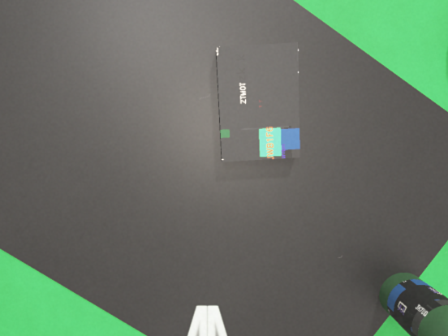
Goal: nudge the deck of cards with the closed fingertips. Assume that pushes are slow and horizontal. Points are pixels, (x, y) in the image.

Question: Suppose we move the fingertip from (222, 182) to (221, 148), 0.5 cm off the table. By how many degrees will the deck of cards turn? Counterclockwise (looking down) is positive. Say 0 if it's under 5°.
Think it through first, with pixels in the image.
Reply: In the image, it goes mostly up.
The center of mass is at (257, 104).
The push's line passes left of the center of mass.
Pushing up, left of the center of mass, turns it clockwise.
Answer: -9
